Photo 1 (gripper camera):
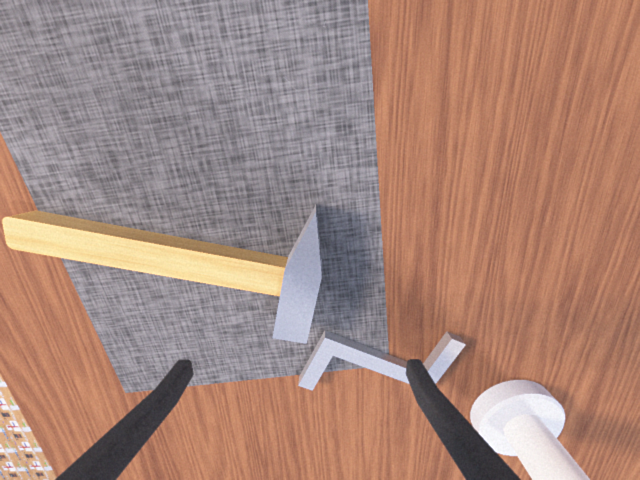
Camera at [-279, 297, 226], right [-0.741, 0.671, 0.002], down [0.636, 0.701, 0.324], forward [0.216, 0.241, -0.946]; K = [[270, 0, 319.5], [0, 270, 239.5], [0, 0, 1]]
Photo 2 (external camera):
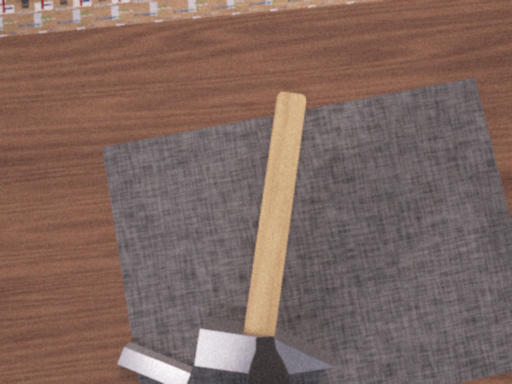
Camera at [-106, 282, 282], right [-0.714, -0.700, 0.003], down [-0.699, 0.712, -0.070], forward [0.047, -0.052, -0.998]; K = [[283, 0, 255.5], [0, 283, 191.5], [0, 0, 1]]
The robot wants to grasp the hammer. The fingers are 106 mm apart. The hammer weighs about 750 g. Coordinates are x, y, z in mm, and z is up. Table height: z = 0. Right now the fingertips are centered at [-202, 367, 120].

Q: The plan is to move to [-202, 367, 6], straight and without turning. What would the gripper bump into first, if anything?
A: The hammer

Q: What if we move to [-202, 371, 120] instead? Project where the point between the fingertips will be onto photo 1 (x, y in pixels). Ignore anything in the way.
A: [304, 372]

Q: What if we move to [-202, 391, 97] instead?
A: [328, 360]

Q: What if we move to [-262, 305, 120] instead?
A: [300, 194]

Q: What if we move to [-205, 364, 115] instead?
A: [299, 354]

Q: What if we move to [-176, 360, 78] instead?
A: [267, 333]

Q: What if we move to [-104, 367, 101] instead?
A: [190, 426]

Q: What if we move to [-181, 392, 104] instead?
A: [303, 390]

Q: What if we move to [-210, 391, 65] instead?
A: [336, 320]
